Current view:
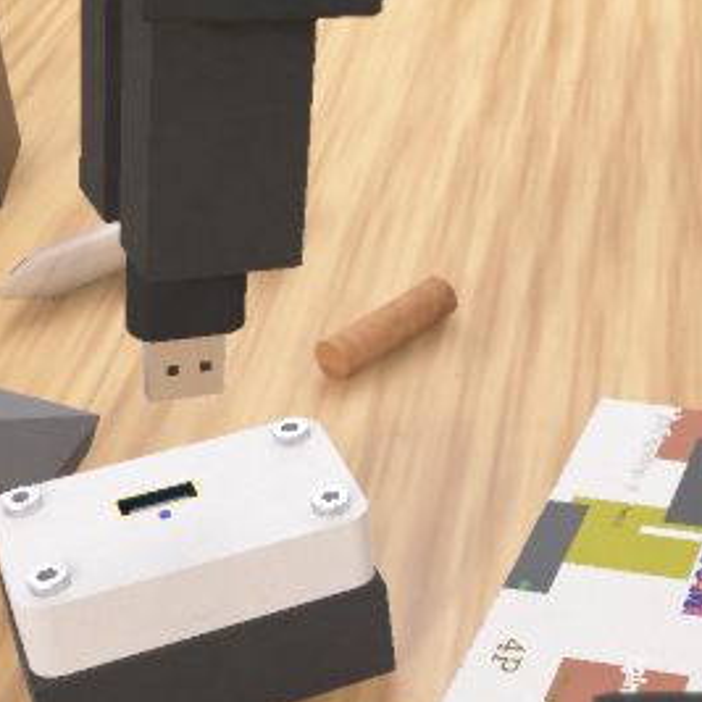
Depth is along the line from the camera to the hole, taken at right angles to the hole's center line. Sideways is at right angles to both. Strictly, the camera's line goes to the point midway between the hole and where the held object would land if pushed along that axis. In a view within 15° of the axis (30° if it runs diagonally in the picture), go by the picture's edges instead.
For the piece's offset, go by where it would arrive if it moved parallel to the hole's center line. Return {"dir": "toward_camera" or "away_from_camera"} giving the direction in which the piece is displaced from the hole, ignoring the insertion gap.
{"dir": "away_from_camera"}
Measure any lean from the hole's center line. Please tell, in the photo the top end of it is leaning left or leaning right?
right
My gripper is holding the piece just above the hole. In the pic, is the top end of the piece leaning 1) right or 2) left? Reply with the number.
1
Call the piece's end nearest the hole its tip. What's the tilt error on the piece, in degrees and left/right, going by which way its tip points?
10° left
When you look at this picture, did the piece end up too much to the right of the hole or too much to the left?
right
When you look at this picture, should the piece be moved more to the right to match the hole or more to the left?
left
